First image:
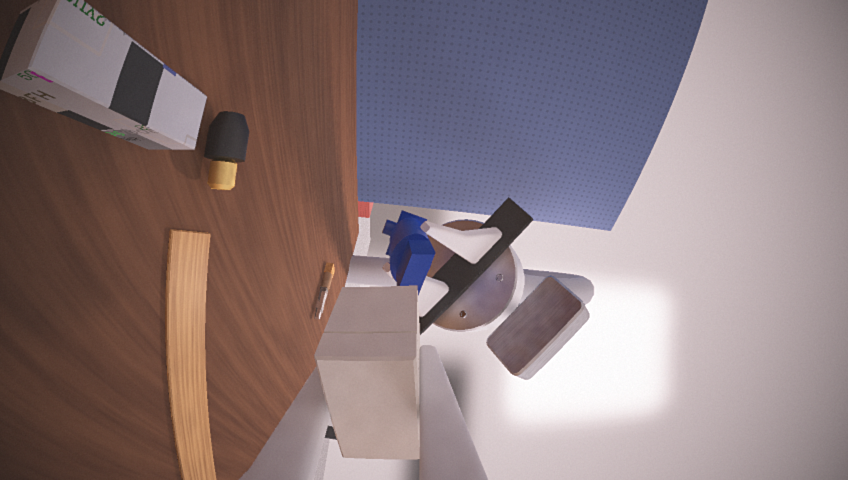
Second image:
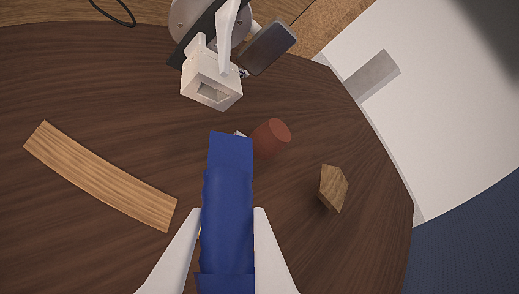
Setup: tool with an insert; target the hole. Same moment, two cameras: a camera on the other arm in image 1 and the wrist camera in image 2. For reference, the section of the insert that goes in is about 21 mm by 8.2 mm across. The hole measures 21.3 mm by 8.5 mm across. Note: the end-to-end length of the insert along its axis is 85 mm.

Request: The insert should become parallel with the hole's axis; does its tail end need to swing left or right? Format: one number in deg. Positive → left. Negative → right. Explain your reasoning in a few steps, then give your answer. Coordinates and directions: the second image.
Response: Tip at [229, 138]
50 mm back along its center line: [227, 244]
If it were straight, that would be at [244, 243]
The difference has a component of 17.3 px left
At about 2.48 px/mm, that's 17.3 / 2.48 = 7.0 mm
Its tail end leans asin(7.0 / 50) = 8° that way, so its tip points right
=> -8
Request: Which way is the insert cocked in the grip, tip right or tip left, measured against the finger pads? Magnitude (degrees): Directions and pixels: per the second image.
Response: 0°
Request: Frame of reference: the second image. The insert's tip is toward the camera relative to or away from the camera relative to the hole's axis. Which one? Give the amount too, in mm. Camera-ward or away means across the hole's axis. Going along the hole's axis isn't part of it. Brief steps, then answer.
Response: The second image: tip at [229, 138], hole at [212, 94]
The first image: tip at [414, 275], hole at [384, 338]
Let g be the gap along the axis, d the offset away from the second image's camera, and s the offset to the right in the second image
s ≈ 7.1 mm
In the second image it looks 21.9 mm out along the axis: 0.72 g + 0.7 d - 0.03 s = 21.9
In the first image it looks 7.4 mm across the axis (right is positive): -0.87 d + 0.49 s = 7.4
Solving: g = 35.1 mm, d = -4.5 mm
=> 4.5 mm toward
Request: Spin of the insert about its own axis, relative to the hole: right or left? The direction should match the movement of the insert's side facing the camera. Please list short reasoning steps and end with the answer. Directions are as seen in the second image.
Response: Across its tip, its midline runs from [209, 134] to [248, 141]
Matched to the hole, that would run from [213, 130] to [243, 145]
So it's rolled about 23° left
=> left
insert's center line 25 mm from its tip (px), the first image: [410, 256]
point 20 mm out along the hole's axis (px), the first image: [389, 303]
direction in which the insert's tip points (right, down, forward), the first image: [0.10, 0.24, -0.97]
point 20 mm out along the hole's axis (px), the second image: [213, 120]
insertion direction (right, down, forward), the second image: [-0.18, -0.86, 0.48]
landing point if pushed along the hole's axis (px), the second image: [223, 87]
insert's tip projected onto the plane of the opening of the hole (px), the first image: [413, 331]
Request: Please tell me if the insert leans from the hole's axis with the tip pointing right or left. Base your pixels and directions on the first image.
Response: right
